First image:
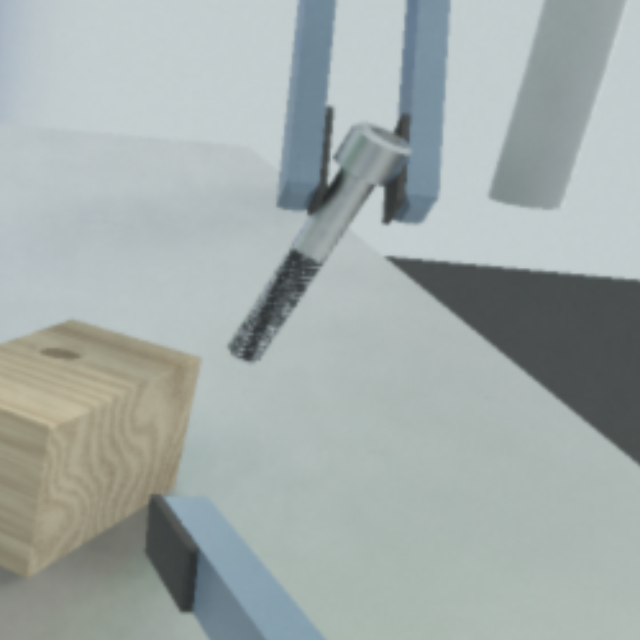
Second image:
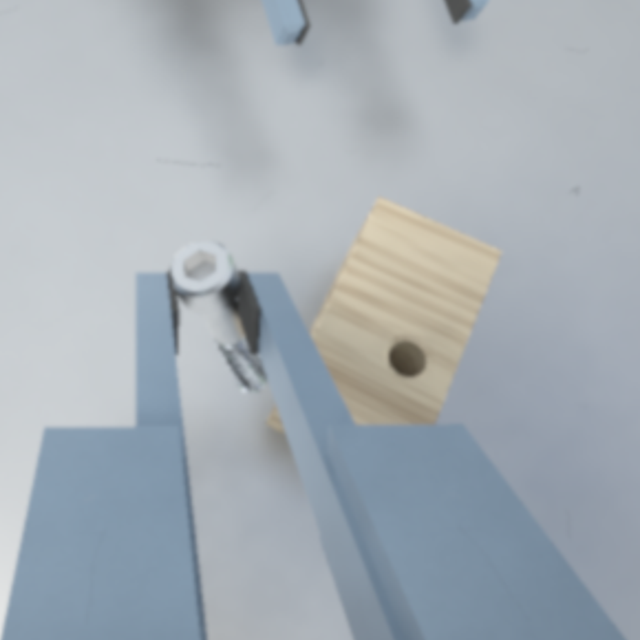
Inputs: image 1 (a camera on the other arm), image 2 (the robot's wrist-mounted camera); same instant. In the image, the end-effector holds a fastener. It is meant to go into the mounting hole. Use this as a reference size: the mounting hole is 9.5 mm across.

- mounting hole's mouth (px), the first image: [60, 349]
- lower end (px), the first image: [242, 354]
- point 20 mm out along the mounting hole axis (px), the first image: [73, 261]
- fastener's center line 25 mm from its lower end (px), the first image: [305, 257]
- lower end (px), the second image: [252, 378]
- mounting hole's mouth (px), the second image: [409, 357]
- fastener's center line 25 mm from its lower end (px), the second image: [230, 331]
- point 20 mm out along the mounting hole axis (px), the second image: [437, 329]
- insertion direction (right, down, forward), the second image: [0.00, 0.42, 0.91]
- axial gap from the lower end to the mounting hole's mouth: 3 mm
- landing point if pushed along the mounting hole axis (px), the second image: [251, 381]
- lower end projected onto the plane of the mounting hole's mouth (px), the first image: [239, 365]
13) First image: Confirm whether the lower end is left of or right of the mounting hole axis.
right
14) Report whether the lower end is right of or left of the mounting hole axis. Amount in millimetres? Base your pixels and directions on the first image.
right, 39 mm
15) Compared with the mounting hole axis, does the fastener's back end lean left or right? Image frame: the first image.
right
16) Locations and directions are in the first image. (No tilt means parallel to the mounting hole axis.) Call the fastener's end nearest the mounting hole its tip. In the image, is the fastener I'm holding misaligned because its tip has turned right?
No
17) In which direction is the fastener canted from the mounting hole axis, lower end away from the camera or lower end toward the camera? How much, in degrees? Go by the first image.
away, 7 degrees
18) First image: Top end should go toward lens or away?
away
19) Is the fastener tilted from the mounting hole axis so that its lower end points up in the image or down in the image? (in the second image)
down
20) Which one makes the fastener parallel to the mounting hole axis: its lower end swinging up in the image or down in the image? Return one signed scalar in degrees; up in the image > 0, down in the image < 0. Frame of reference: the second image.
+8
